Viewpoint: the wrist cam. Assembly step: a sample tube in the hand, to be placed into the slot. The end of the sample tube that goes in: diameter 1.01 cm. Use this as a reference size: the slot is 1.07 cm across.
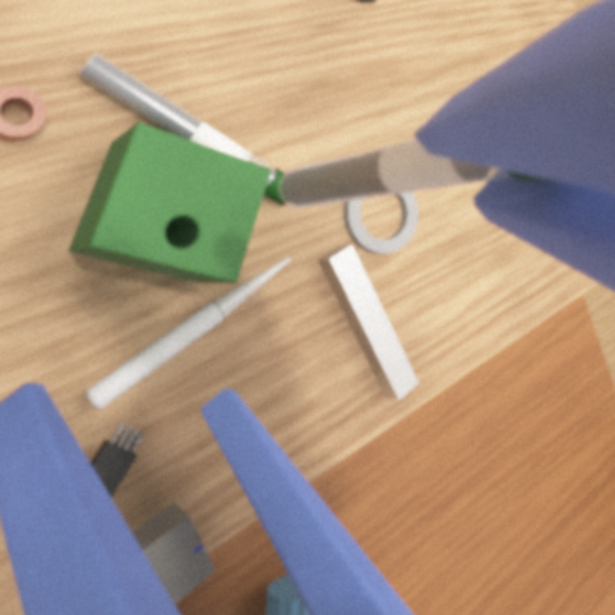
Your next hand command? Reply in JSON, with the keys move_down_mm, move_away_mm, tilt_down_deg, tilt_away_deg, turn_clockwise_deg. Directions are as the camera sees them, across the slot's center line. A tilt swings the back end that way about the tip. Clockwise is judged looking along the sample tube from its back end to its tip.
{"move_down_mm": 4.6, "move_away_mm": -7.1, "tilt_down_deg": -2, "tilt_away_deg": -4, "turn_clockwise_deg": 0}

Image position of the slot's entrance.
(182, 231)

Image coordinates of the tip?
(294, 188)

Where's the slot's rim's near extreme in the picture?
(165, 235)

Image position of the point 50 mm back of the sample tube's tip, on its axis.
(414, 165)

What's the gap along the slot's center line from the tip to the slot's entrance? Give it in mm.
76.1 mm

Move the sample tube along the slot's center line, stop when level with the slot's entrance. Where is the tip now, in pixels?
(201, 213)

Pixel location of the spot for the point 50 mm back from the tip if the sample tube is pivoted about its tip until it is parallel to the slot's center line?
(399, 161)

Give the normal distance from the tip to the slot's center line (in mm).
8.4 mm
